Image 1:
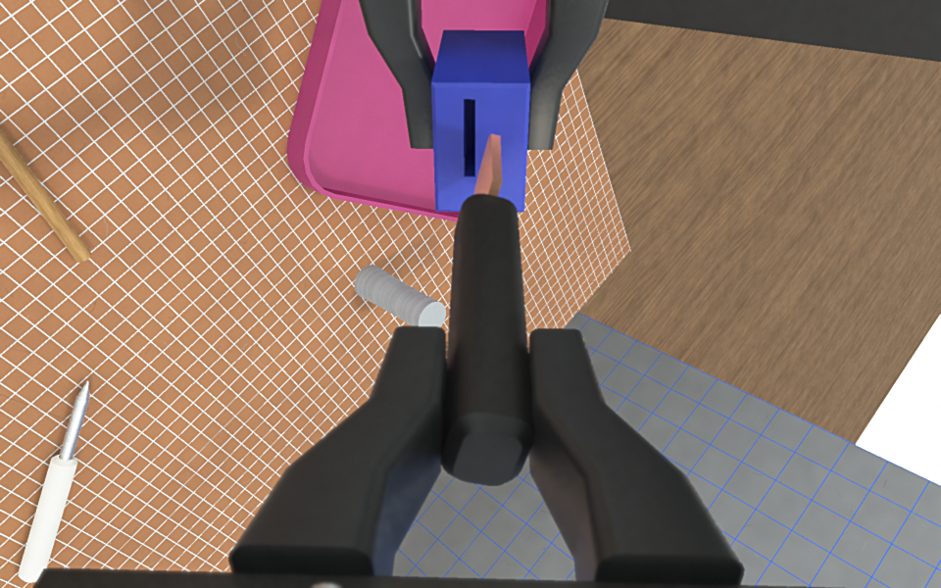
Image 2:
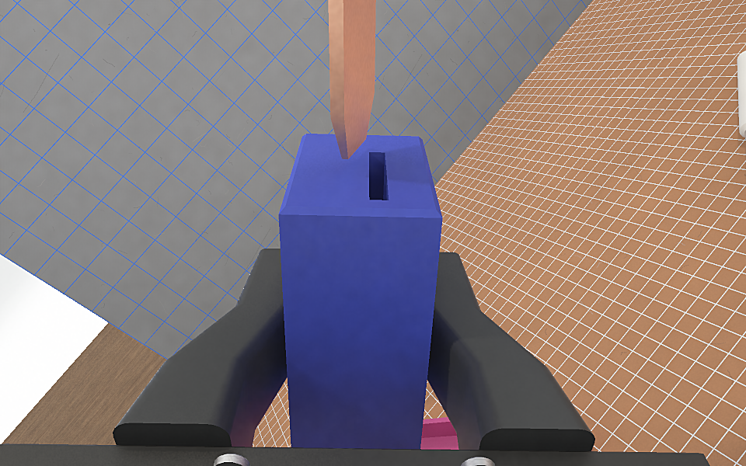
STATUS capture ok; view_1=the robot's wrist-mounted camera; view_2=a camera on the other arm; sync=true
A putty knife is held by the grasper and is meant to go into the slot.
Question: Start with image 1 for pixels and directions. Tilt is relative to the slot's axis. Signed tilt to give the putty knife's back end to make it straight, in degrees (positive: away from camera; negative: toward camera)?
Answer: -3°
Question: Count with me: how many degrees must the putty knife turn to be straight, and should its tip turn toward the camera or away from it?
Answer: 3 degrees, away from the camera.
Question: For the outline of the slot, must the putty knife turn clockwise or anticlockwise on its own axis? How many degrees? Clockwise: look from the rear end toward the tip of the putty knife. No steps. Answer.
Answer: 14° anticlockwise
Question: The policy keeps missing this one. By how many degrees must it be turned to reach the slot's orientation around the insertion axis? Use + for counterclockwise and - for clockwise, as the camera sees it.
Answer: 14°
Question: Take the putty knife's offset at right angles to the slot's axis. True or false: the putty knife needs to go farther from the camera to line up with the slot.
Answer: False
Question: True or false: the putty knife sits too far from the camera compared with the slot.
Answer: True
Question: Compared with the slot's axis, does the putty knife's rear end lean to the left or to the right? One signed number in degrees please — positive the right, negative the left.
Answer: 1
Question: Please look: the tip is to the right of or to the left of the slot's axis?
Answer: right
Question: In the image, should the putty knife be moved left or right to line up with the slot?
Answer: Left
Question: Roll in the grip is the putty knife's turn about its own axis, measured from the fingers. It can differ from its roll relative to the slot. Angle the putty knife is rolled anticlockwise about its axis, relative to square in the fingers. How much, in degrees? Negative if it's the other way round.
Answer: -14
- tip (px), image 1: (485, 157)
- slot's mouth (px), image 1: (469, 139)
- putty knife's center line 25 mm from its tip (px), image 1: (485, 205)
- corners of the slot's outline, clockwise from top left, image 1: (463, 99), (475, 99), (475, 177), (464, 177)
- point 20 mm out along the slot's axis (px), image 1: (467, 171)
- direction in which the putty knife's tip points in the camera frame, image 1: [0.01, -0.60, 0.80]
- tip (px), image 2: (354, 148)
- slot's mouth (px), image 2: (377, 173)
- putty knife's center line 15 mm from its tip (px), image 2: (354, 61)
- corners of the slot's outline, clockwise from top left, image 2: (368, 152), (385, 152), (388, 200), (369, 199)
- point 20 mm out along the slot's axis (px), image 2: (382, 56)
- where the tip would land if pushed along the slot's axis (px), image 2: (354, 165)
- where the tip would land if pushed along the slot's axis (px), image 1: (485, 152)
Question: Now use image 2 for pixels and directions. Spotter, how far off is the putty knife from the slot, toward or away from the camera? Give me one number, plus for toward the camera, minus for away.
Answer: -3.7 mm
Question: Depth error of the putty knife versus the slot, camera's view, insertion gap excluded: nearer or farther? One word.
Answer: farther
